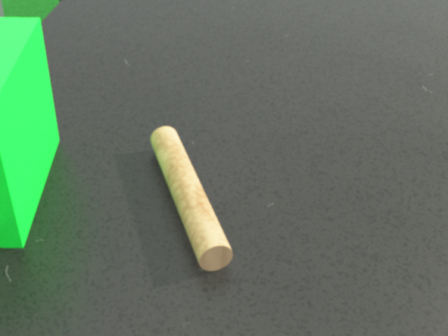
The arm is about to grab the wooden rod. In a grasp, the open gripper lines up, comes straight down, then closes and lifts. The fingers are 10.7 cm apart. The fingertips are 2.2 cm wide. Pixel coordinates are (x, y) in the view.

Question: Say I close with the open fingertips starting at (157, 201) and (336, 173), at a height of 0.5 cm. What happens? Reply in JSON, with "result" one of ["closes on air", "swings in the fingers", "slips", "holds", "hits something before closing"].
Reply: {"result": "holds"}
